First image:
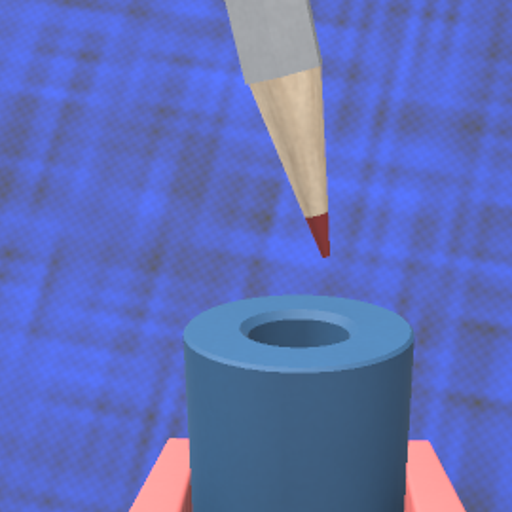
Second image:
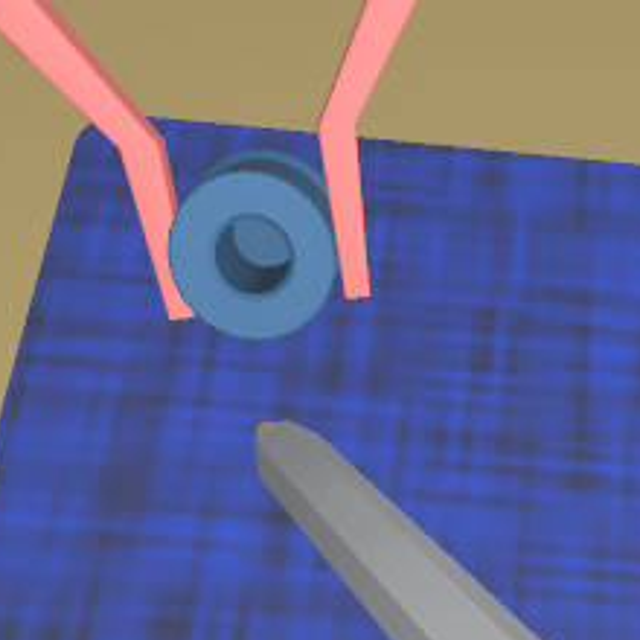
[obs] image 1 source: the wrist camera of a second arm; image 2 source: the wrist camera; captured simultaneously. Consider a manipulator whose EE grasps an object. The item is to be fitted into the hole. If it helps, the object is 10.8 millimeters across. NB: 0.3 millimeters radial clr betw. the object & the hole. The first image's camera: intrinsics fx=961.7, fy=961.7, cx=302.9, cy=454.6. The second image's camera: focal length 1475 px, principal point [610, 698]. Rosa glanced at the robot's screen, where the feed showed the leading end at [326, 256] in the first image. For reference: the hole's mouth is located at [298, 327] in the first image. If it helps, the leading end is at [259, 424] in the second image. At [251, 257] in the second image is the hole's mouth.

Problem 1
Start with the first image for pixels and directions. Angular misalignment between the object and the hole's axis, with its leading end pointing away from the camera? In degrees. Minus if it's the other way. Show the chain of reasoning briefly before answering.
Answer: If it were straight, the object would be seen about 76° from end-on
It's seen about 77° from end-on
Its rear end leans 77 - 76 = 1° away from the camera, so its leading end points toward the camera
Final answer: -1

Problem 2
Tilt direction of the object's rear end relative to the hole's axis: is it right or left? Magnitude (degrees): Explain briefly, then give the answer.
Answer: Leading end at [326, 256]
20 mm back along its center line: [290, 101]
If it were straight, that would be at [328, 97]
The difference has a component of 37.7 px left
At about 8.03 px/mm, that's 37.7 / 8.03 = 4.7 mm
Its rear end leans asin(4.7 / 20) = 14° that way, so its leading end points right
Final answer: 14° left

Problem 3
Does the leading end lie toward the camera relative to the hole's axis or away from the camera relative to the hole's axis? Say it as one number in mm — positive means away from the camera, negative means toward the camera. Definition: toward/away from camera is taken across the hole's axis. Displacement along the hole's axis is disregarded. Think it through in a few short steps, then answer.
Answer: Leading end at [326, 256], hole at [298, 327]
Gap along the axis ≈ 1.4 mm
Pushed straight in, it lands at [325, 266]
Its miss has a component of 60.6 px away from the camera
Scale that way ≈ 2.38 px/mm
Offset = 60.6 / 2.38 = 25.5 mm
Final answer: 25.5

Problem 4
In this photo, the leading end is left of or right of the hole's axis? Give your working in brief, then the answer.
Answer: Leading end at [326, 256], hole at [298, 327]
Gap along the axis ≈ 1.4 mm
Pushed straight in, it lands at [325, 266]
Its miss has a component of 26.2 px right
Scale that way ≈ 8.19 px/mm
Offset = 26.2 / 8.19 = 3.2 mm
Final answer: Right
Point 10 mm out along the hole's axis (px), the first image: [299, 236]
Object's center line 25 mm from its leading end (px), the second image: [291, 457]
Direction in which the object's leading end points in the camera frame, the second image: [-0.39, -0.36, 0.85]
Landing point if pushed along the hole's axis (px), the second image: [260, 422]

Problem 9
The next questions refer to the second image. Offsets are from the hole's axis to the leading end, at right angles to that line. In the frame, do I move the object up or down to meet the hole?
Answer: up

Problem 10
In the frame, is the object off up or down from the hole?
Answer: down
